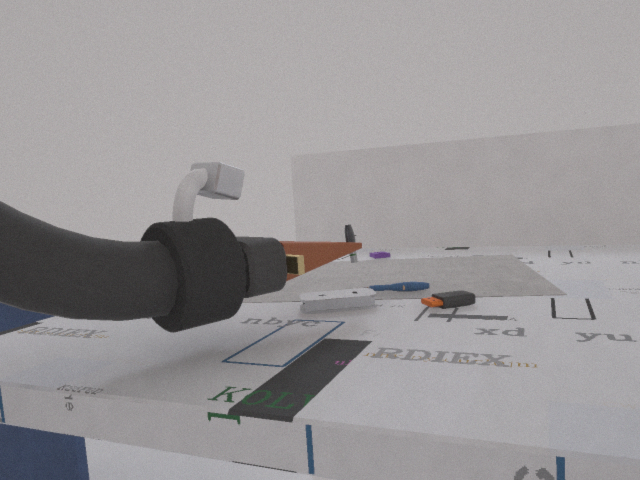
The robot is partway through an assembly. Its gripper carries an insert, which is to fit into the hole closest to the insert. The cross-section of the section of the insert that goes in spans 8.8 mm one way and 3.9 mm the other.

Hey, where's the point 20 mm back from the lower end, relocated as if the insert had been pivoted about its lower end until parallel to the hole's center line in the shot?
(353, 240)
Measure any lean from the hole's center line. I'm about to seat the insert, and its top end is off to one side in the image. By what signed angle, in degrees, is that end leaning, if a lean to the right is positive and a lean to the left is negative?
-7°
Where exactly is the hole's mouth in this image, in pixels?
(354, 292)
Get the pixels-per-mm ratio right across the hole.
1.1
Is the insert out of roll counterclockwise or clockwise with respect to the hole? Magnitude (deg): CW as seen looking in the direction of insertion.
Can't tell exactly from this view: somewhere between 43° clockwise and 6° counterclockwise. I'd look again from closer, or from another side.
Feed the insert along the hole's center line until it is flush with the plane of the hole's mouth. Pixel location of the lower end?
(356, 293)
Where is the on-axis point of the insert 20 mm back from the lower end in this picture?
(350, 241)
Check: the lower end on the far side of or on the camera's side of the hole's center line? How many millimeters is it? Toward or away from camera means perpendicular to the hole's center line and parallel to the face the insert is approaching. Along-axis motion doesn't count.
Hard to tell from this view: somewhere between 9 mm to the camera's side and 11 mm to the far side. A closer look or another angle would help.
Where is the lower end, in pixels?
(354, 262)
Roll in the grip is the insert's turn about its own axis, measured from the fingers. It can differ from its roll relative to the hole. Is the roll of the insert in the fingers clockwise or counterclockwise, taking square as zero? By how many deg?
Unclear from this view: probably between 17° clockwise and 31° counterclockwise. A closer look or another angle would help.
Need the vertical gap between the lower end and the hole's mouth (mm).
29
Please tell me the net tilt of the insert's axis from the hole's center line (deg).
10
